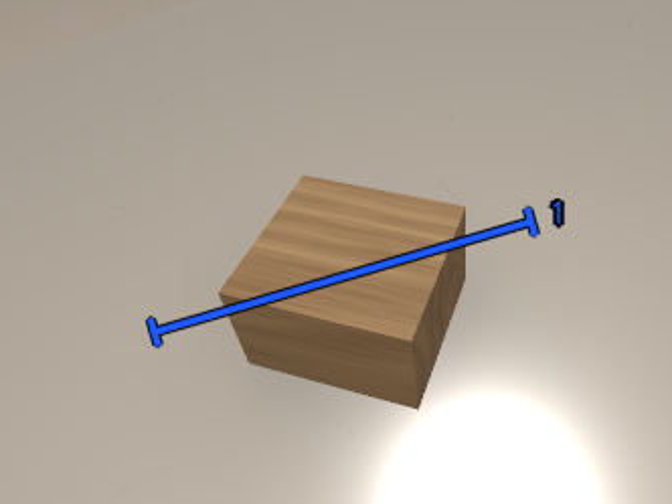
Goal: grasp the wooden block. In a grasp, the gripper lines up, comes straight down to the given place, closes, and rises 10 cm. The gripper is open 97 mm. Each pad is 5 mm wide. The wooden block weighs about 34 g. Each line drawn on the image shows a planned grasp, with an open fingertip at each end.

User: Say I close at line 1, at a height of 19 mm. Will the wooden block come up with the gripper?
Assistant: Yes.
